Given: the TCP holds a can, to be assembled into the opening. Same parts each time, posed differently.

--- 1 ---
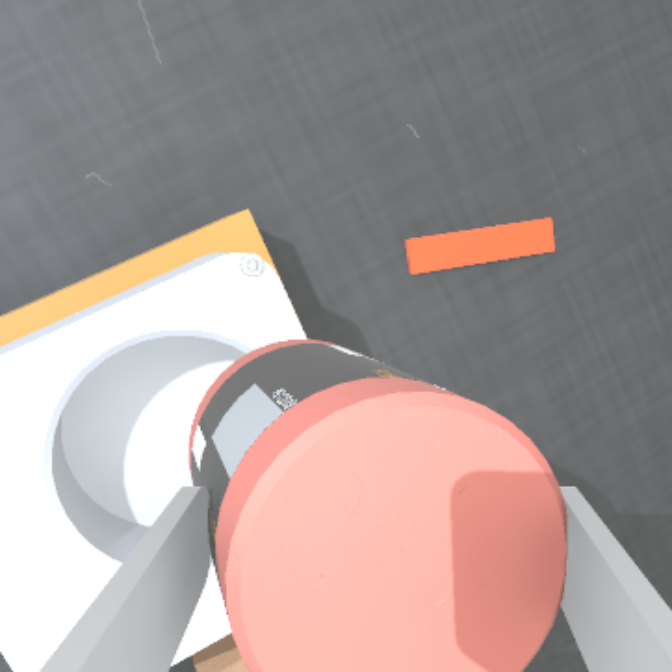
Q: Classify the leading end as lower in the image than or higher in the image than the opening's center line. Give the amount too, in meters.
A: 0.0025 m higher
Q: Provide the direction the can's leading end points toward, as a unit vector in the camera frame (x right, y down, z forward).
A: [-0.28, -0.14, 0.95]

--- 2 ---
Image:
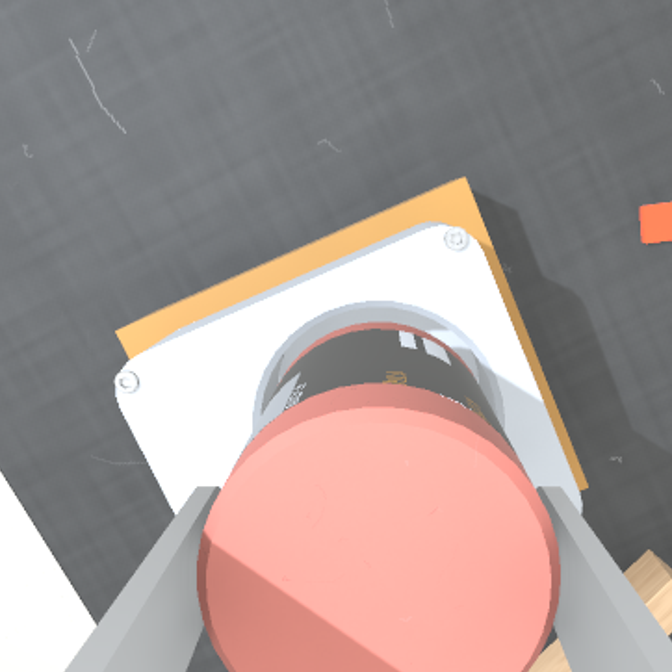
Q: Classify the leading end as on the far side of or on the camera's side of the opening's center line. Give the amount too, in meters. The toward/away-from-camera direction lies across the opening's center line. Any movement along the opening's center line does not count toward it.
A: 0.0000 m
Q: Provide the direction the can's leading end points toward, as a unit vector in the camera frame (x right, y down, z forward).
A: [0.00, -0.21, 0.98]

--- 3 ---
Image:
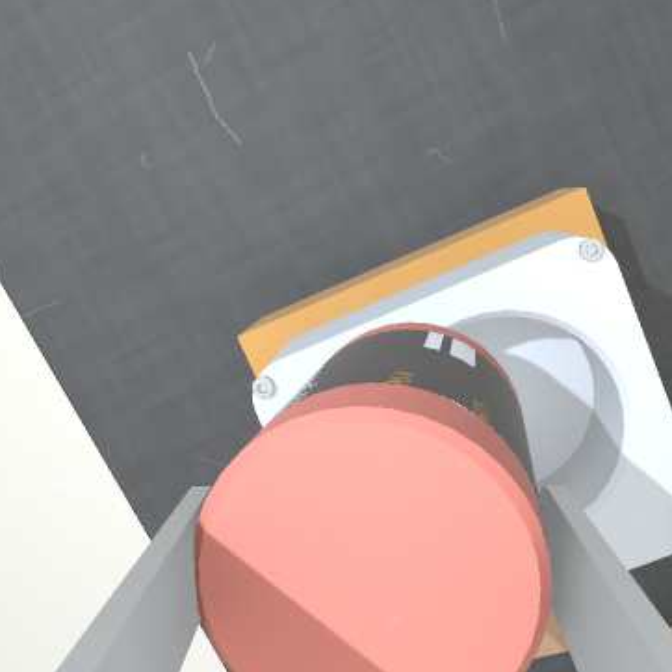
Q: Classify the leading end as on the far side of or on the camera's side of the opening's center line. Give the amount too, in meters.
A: 0.0087 m to the camera's side
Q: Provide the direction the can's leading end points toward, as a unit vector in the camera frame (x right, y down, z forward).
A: [0.12, -0.21, 0.97]

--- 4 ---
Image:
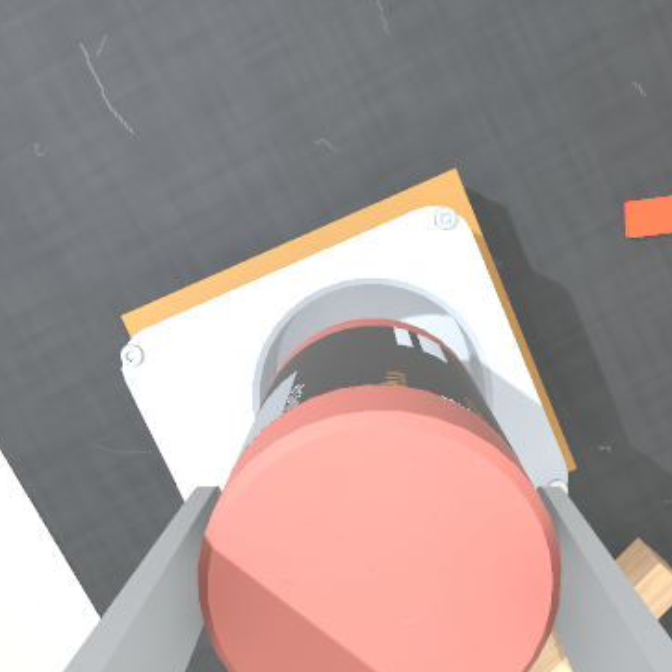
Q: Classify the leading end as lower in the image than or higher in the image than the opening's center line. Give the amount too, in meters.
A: 0.0045 m lower
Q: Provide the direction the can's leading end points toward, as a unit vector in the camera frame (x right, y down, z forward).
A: [-0.02, -0.23, 0.97]

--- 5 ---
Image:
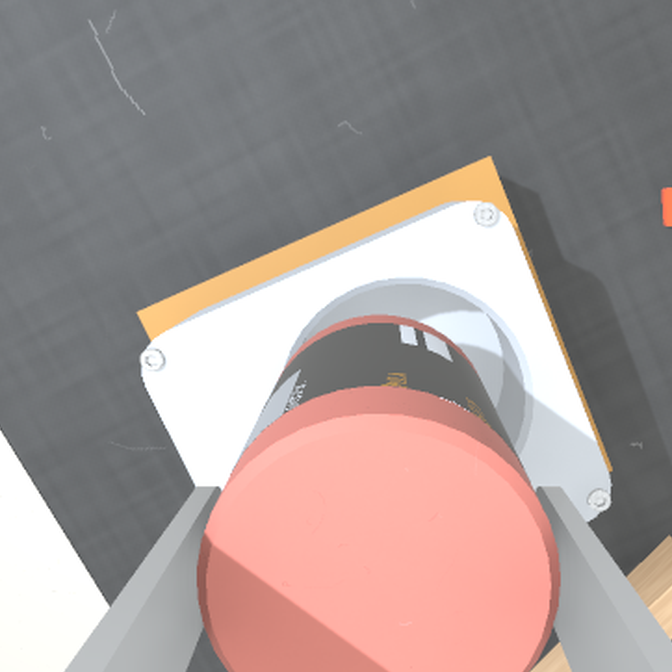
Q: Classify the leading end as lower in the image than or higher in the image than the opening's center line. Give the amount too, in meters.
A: 0.0043 m lower
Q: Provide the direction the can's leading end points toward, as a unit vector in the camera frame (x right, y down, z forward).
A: [0.00, -0.24, 0.97]
